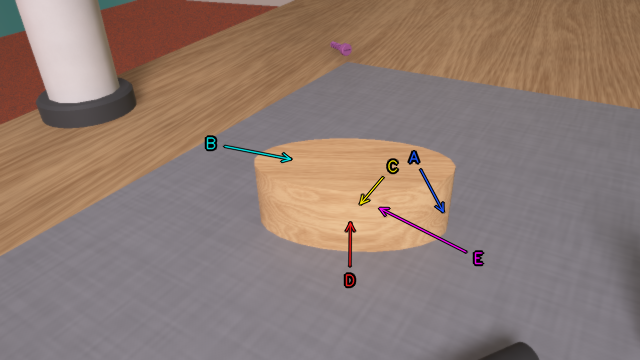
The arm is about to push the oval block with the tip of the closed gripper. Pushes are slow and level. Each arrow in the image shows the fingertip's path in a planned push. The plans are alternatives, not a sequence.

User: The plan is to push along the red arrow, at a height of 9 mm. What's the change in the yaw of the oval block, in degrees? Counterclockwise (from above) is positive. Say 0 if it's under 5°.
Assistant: 0

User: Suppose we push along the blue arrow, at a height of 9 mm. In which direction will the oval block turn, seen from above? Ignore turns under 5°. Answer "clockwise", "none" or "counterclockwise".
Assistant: clockwise
